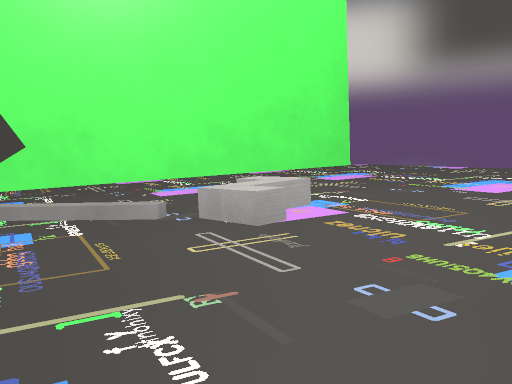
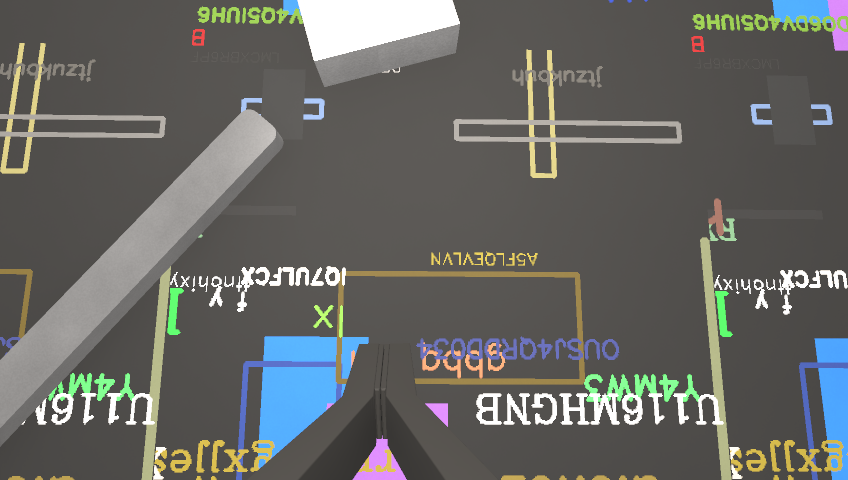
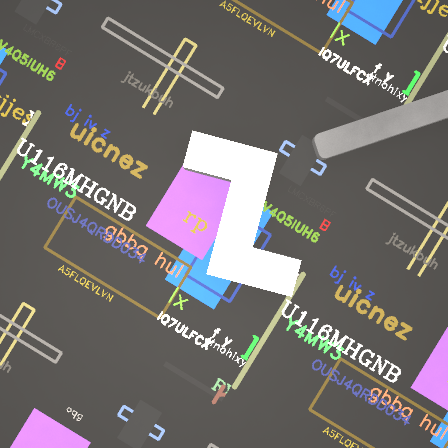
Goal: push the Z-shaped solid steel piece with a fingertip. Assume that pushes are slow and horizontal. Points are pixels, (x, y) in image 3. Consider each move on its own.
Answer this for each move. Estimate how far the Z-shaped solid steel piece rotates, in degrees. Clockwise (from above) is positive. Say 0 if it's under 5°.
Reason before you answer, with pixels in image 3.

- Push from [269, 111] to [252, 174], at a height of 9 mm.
Center of mass: [241, 214]
Looking along the push, its line passes 1 mm left of the center of mass.
That leaves almost no lever to turn it.
Answer: 0

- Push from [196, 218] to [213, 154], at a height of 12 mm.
Center of mass: [241, 214]
Looking along the push, its line passes 32 mm left of the center of mass.
Pushing on the left turns it clockwise.
Answer: 18

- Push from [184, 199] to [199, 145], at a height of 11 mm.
Center of mass: [241, 214]
Looking along the push, its line passes 45 mm left of the center of mass.
Pushing on the left turns it clockwise.
Answer: 23
